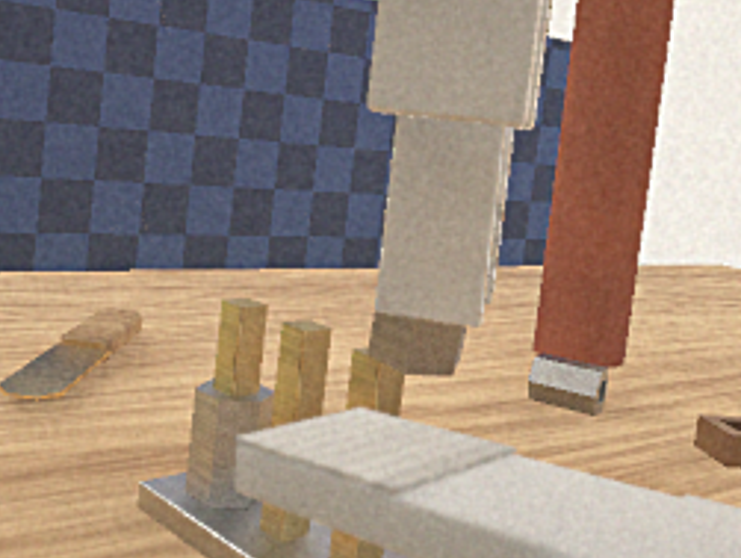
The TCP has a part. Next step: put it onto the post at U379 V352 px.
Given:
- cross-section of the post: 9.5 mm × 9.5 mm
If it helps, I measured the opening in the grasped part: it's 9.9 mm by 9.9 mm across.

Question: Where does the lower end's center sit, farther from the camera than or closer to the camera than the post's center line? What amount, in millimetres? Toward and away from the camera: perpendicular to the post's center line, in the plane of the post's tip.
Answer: Hard to tell from this view: somewhere between 14.0 mm closer and 1.0 mm closer. A closer look or another angle would help.

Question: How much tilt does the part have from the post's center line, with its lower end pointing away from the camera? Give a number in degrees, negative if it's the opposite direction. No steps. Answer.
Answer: 8

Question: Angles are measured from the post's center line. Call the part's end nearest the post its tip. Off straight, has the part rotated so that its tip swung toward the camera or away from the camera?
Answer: Away from the camera

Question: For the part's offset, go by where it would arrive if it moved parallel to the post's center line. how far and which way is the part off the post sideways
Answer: 7.9 mm right

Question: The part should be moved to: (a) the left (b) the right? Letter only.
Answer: a

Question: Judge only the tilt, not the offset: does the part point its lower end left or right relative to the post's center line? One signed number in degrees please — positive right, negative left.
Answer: -3

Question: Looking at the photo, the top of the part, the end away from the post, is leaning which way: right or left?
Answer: right
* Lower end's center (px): [414, 357]
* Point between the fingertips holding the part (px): [437, 305]
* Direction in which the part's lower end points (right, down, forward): [-0.15, 0.96, 0.23]
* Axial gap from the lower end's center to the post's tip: 1.6 mm
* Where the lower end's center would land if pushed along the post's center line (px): [413, 364]
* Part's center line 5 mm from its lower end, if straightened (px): [416, 335]
